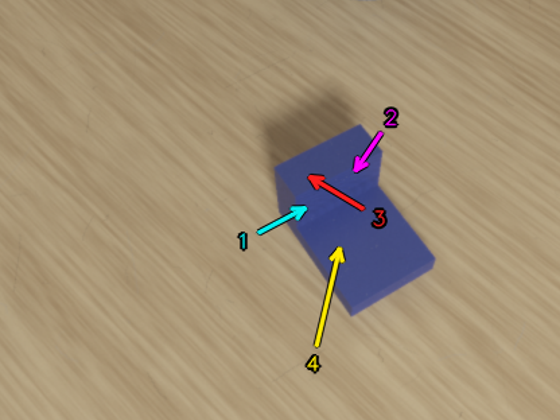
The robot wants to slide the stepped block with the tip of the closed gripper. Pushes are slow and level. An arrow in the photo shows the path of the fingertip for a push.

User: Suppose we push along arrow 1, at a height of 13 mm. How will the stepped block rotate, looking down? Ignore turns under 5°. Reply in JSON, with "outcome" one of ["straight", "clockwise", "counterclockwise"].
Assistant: {"outcome": "clockwise"}

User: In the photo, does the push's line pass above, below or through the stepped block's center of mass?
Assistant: Above it

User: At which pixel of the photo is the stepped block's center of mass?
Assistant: [343, 210]

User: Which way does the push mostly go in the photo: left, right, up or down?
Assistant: right

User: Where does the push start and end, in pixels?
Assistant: From [259, 232] to [304, 208]
